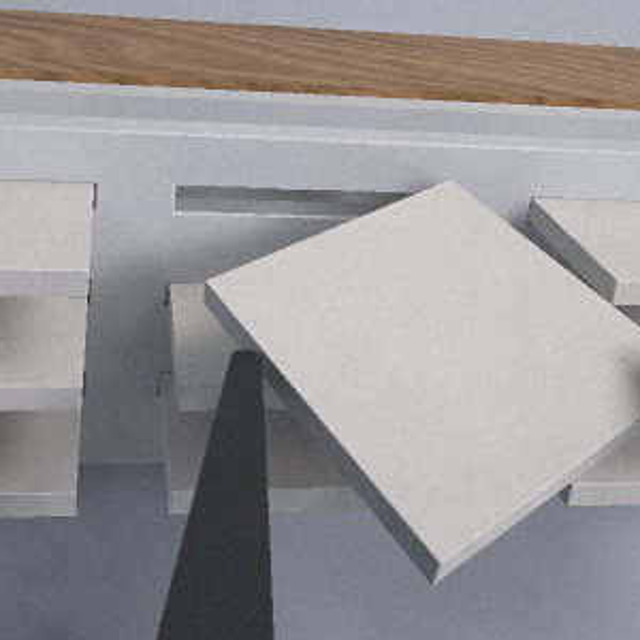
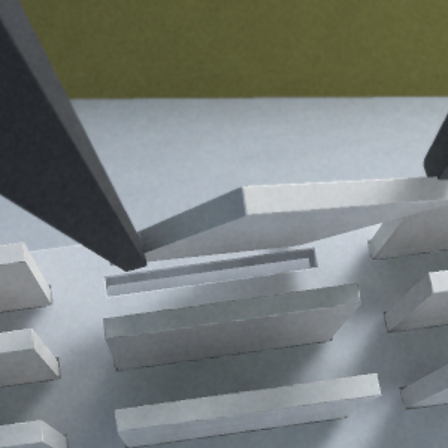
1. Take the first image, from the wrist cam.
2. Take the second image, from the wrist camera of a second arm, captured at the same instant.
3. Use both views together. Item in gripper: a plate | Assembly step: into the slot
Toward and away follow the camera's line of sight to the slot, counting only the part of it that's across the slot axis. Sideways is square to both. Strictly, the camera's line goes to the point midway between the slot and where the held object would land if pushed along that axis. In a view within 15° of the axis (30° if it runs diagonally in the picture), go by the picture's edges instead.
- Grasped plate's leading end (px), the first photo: (337,234)
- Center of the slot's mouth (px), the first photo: (320,204)
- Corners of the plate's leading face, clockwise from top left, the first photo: (204,280), (450,178), (445,198), (202,301)
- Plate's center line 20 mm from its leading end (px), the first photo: (424,318)
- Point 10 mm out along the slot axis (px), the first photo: (333,230)
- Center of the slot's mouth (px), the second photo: (210,272)
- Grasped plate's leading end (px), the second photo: (209,245)
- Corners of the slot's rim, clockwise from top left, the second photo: (104,277), (313,248), (316,267), (107,296)
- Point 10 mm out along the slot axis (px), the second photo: (212,257)
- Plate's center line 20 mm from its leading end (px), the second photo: (265,227)
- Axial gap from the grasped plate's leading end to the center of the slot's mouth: 14.3 mm
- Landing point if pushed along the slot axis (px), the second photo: (207,267)
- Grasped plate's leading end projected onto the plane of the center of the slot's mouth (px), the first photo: (318,197)
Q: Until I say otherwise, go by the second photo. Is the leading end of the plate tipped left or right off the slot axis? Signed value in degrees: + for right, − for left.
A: -31.4
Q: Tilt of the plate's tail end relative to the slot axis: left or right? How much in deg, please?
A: 31.4° right
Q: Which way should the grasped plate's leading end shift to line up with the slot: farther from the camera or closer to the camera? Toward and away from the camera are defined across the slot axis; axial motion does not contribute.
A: Closer
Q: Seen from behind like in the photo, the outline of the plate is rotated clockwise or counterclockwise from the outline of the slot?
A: counterclockwise
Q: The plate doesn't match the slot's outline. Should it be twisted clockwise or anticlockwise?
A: clockwise
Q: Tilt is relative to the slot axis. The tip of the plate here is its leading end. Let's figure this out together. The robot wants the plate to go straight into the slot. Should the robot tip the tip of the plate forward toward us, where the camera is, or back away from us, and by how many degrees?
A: Forward toward us, 5.6 degrees.
